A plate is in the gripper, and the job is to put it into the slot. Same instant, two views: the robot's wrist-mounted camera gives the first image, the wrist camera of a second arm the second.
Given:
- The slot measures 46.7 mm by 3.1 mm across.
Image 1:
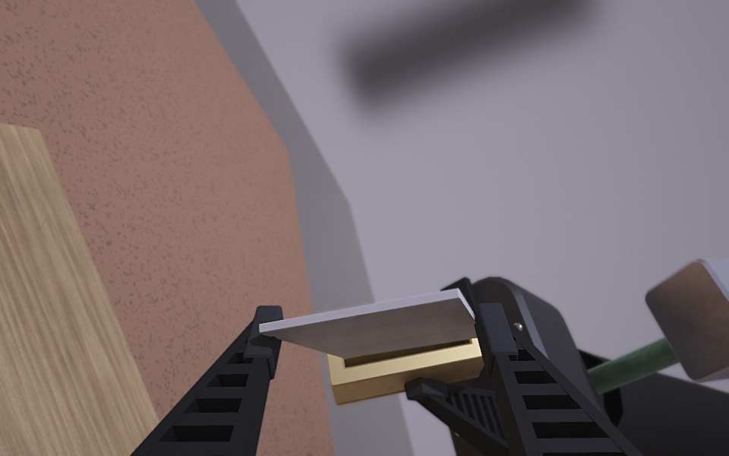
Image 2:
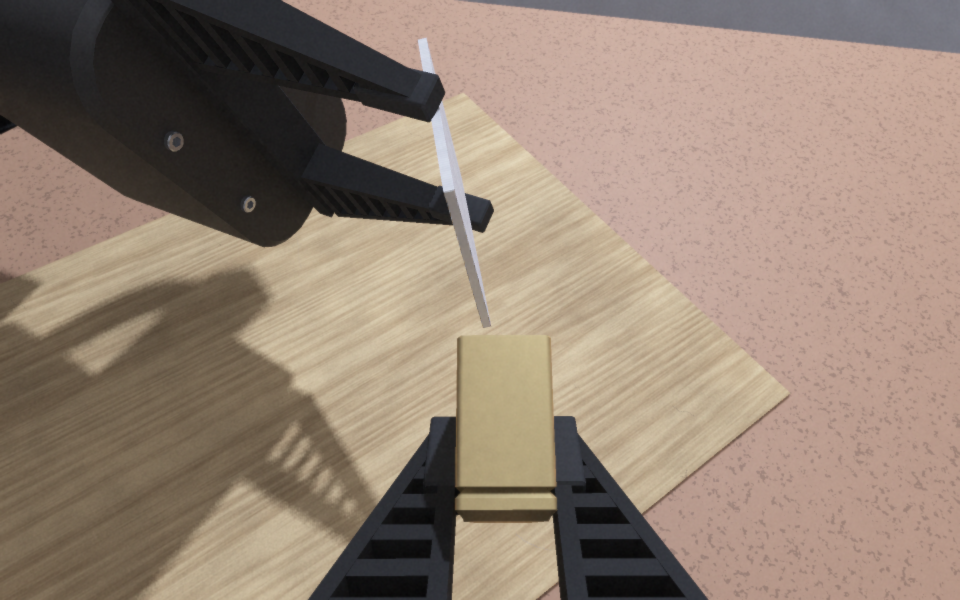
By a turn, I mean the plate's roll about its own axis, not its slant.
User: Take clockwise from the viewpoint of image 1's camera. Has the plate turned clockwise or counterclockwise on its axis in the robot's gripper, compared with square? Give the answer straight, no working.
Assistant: counterclockwise

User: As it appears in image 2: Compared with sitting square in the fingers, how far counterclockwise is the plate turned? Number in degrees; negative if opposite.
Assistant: -6
